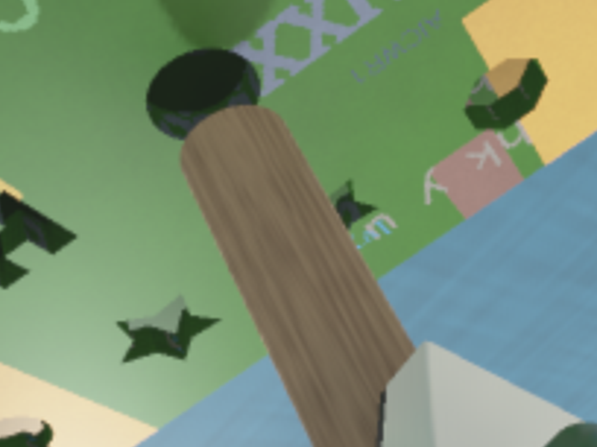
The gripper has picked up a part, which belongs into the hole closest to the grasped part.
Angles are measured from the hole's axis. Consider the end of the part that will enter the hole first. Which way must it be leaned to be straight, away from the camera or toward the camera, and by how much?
Away from the camera, 3°

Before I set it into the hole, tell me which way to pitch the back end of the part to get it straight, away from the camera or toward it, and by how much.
Toward the camera by 3°

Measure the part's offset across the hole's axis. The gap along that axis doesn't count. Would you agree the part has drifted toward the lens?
No

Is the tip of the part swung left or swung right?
It's swung left.

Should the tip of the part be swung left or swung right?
It should be swung right.
